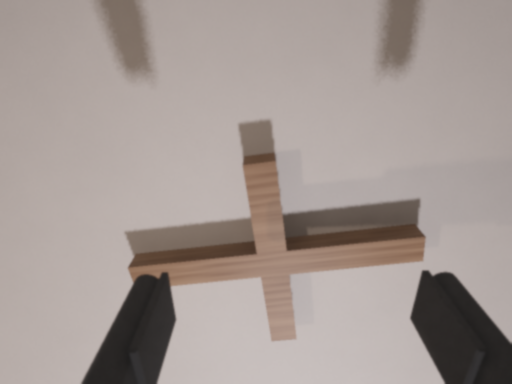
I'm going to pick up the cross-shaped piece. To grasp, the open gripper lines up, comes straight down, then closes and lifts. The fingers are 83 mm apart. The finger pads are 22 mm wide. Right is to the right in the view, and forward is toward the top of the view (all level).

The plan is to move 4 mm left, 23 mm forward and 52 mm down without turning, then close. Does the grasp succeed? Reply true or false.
true

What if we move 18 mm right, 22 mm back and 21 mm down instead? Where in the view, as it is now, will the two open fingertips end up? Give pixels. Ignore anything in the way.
[230, 299] and [423, 298]

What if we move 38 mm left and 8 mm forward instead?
[58, 276] and [305, 274]

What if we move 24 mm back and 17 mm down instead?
[189, 310] and [385, 308]

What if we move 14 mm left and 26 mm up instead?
[100, 363] and [405, 362]
